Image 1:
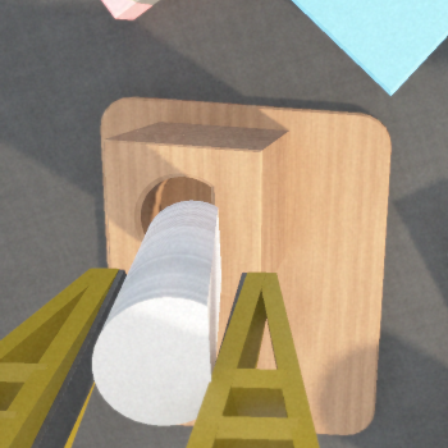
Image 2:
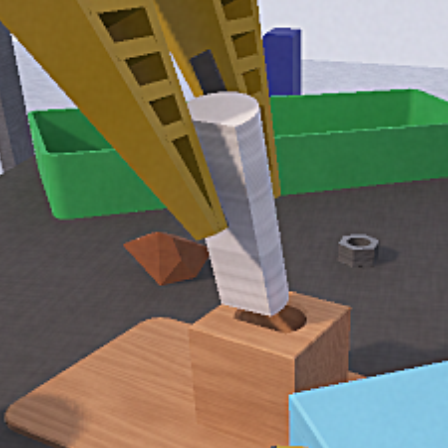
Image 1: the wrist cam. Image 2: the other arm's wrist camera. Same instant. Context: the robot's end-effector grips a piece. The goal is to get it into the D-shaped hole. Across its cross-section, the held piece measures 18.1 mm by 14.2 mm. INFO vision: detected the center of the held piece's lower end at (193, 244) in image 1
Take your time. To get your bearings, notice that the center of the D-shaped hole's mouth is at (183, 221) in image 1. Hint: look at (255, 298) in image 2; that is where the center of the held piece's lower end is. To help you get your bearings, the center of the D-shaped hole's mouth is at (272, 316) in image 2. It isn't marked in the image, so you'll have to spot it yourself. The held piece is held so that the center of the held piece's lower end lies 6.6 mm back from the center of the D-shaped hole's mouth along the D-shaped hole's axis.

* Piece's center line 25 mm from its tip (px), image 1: (183, 288)
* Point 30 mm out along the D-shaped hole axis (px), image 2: (269, 210)
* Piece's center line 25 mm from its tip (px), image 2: (238, 217)
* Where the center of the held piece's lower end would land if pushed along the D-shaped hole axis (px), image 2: (256, 320)
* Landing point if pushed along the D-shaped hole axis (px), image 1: (203, 234)
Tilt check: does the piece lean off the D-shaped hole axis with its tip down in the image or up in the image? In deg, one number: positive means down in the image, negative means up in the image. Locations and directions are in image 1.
-1
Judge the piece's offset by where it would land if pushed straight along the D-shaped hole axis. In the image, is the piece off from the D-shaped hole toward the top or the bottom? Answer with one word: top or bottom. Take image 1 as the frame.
bottom
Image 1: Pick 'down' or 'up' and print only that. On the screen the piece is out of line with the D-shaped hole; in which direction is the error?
down
